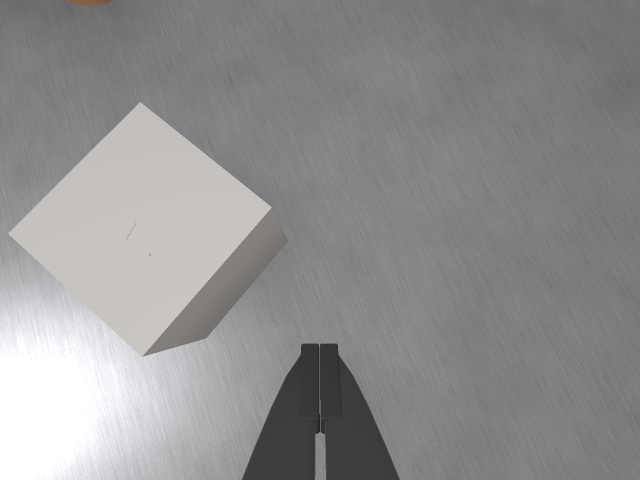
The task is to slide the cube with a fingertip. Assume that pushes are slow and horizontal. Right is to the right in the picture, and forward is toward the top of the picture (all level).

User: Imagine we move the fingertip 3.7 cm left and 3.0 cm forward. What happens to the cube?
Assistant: It slides along with almost no turn.

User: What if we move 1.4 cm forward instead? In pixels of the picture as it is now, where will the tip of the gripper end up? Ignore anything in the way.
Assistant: [319, 313]

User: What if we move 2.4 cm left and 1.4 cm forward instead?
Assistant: [257, 311]
